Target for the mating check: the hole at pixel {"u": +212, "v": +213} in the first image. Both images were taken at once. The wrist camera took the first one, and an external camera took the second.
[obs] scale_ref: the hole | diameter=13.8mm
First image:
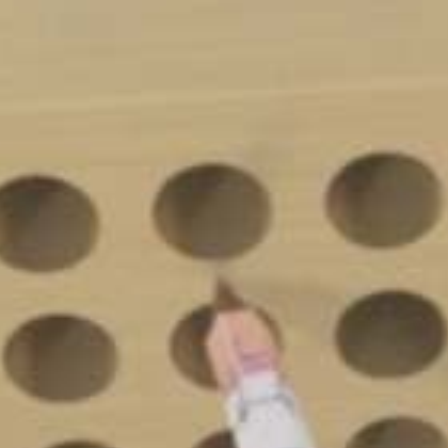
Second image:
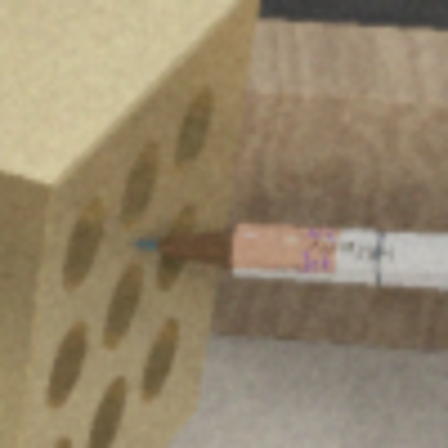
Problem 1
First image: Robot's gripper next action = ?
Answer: Tilt the held pencil's tail end 9° to the left and 10° away from the viewer, pivoting on its leading end. Move the held pencil 9.1 mm toward the viewer. Then slide it straight in.
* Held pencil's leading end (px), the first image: (218, 277)
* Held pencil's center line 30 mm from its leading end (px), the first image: (262, 408)
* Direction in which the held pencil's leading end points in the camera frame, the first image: [-0.25, -0.39, 0.89]
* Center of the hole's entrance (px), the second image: (140, 187)
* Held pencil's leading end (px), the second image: (133, 243)
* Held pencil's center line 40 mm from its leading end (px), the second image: (429, 261)
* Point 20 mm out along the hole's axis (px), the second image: (278, 225)
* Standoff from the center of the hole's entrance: 0.2 mm
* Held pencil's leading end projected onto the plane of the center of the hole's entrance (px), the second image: (131, 243)
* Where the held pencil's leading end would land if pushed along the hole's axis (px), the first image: (218, 276)
